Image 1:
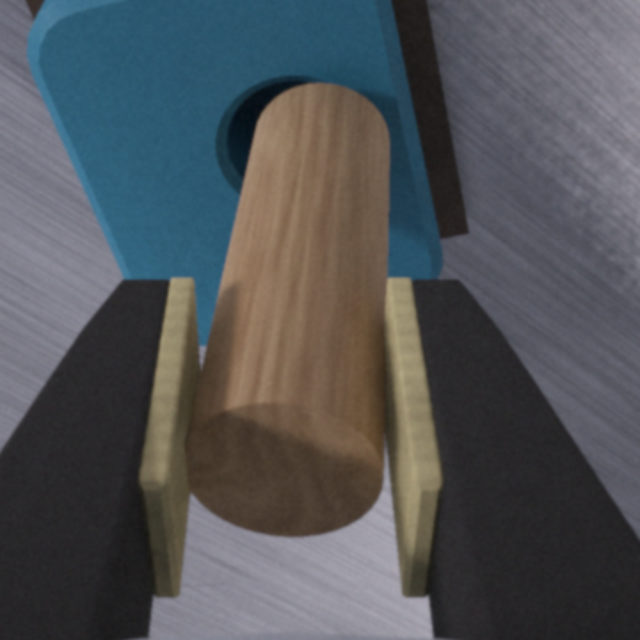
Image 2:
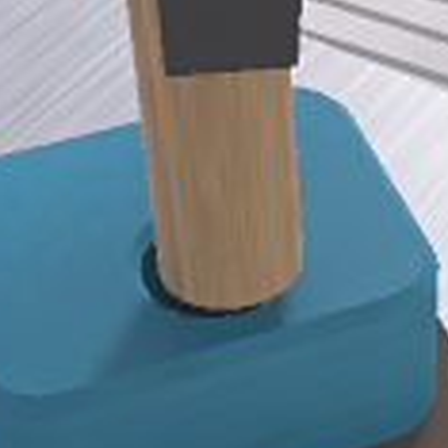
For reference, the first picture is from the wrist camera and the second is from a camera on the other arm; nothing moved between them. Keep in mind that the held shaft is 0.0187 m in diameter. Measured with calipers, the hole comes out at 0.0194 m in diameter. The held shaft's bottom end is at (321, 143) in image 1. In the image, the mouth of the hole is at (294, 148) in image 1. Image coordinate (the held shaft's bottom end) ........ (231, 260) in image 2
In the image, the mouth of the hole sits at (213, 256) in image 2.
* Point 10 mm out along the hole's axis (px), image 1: (294, 185)
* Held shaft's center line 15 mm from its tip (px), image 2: (222, 168)
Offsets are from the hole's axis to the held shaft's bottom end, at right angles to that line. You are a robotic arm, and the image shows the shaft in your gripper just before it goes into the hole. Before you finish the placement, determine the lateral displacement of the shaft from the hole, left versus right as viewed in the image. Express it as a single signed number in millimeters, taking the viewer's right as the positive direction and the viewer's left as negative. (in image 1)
+3.8 mm
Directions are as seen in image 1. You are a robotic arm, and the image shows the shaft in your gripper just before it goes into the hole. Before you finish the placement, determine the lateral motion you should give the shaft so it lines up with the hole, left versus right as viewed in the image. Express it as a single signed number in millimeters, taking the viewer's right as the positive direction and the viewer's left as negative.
-3.8 mm
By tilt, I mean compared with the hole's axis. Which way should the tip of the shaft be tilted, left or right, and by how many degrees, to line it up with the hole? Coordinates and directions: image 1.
Left, 5.1 degrees
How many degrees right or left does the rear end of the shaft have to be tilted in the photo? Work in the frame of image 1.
5.1° right.
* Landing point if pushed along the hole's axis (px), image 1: (321, 134)
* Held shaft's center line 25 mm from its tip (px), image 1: (308, 253)
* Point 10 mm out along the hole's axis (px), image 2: (210, 201)
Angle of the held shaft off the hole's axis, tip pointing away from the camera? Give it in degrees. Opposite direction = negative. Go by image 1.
-1.4
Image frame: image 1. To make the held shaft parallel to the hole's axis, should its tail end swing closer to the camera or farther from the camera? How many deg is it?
1.4 degrees closer
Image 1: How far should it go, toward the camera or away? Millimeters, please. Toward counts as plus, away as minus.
-2.0 mm
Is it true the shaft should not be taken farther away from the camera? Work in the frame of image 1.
No
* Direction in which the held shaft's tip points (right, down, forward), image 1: [0.09, -0.61, 0.79]
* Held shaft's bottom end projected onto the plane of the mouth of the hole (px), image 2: (232, 275)
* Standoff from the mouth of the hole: 2.6 mm
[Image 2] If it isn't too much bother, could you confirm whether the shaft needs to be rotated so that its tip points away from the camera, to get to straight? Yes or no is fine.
Yes
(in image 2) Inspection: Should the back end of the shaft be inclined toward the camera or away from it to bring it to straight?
The back end should be inclined 5.0° toward the camera.
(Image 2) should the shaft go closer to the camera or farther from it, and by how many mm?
farther from the camera, 3.7 mm
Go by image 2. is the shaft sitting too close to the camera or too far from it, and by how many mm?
too close to the camera, 3.7 mm
